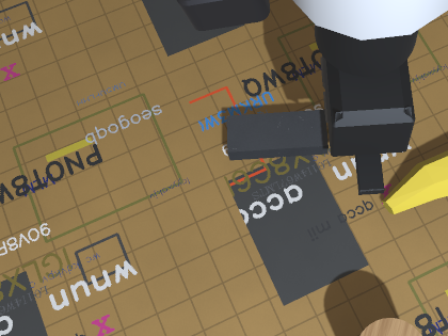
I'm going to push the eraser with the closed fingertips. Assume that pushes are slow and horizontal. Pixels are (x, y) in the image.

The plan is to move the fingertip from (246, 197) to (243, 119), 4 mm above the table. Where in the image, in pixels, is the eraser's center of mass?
(277, 135)

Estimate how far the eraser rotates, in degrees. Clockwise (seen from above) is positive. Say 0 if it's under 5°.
50
